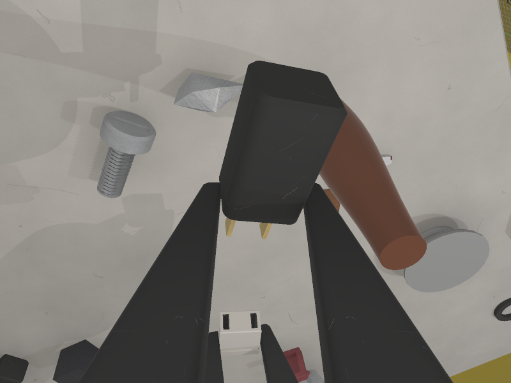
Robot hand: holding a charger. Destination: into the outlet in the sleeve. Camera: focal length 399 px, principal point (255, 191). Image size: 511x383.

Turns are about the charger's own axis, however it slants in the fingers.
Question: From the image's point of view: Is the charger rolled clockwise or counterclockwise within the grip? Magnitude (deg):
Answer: Counterclockwise, 8 degrees
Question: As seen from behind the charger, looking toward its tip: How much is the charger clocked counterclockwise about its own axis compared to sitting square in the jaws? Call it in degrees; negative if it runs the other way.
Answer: 8
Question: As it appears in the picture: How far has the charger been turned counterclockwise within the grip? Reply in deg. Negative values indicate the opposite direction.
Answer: 8
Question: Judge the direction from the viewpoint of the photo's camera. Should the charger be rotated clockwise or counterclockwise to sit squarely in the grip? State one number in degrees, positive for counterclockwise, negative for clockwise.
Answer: -8
